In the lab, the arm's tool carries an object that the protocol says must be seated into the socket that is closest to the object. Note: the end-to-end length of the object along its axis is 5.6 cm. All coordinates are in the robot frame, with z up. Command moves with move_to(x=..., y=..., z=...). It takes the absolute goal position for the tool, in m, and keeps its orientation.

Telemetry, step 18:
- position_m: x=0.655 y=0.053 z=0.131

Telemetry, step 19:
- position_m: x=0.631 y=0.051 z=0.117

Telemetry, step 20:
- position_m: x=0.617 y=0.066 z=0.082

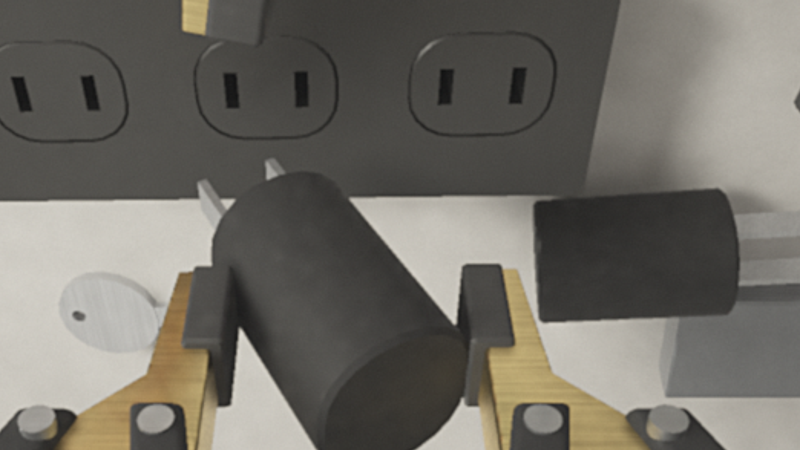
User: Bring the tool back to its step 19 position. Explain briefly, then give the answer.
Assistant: Now at x=0.617 y=0.066 z=0.082
Move by x=0.014 y=-0.015 z=0.035
x: 0.617 + 0.014 = 0.631
y: 0.066 - 0.015 = 0.051
z: 0.082 + 0.035 = 0.117
So: move_to(x=0.631, y=0.051, z=0.117)
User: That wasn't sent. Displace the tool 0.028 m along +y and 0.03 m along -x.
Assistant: move_to(x=0.587, y=0.094, z=0.082)
